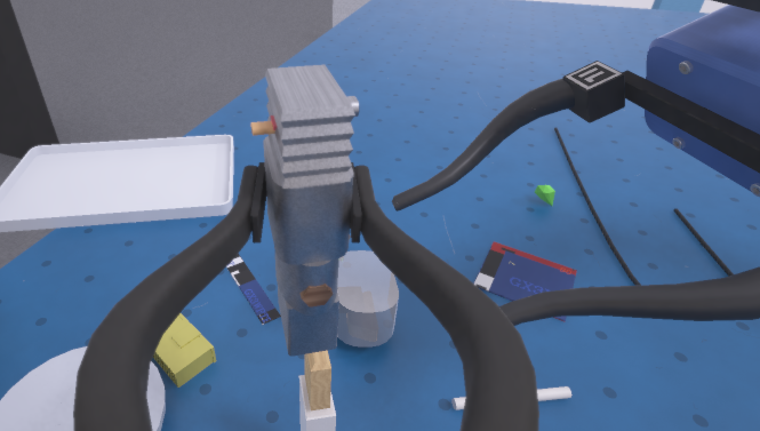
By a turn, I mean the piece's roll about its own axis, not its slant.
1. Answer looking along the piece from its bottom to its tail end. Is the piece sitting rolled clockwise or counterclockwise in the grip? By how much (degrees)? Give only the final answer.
clockwise, 11°
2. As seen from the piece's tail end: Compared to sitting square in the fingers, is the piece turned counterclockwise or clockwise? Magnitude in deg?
counterclockwise, 11°
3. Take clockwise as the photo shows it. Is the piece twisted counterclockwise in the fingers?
yes
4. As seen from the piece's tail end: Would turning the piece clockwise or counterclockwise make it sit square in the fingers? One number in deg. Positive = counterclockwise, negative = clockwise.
-11
